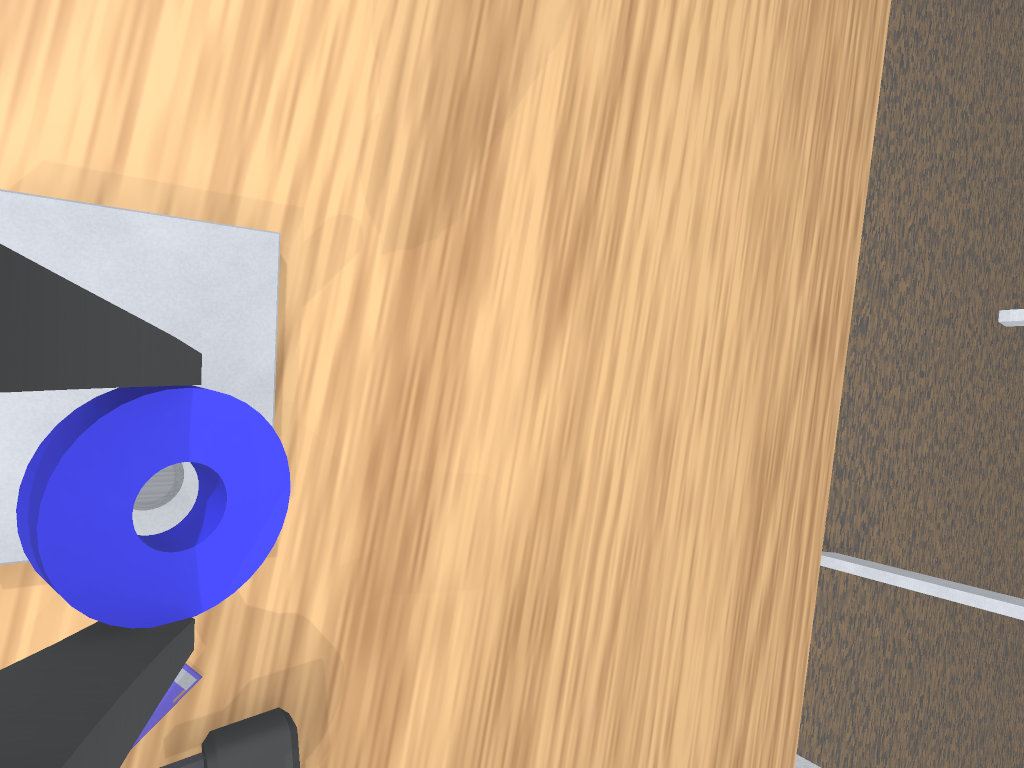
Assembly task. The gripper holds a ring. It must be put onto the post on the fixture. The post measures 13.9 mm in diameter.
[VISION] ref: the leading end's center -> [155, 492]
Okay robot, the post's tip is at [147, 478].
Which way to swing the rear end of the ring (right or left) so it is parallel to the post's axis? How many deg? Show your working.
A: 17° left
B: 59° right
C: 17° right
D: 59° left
Leading end at [155, 492]
10 mm back along its center line: [179, 505]
If it were straight, that would be at [160, 502]
The difference has a component of 19.8 px right
At about 6.72 px/mm, that's 19.8 / 6.72 = 2.9 mm
Its rear end leans asin(2.9 / 10) = 17° that way, so its leading end points left
Final answer: A

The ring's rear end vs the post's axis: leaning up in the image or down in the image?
Down
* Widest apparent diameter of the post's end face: 56 px
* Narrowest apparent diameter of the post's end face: 47 px
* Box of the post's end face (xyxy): [119, 454, 174, 502]
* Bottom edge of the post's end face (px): [147, 502]
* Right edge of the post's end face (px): [174, 476]
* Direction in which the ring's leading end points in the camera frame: [-0.77, -0.11, 0.62]

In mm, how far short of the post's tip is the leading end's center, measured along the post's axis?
Unclear when looking along the axis: roughly 16 to 32 mm. A side view would settle it.
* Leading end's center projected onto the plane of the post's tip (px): [147, 477]
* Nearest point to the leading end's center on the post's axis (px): [155, 493]
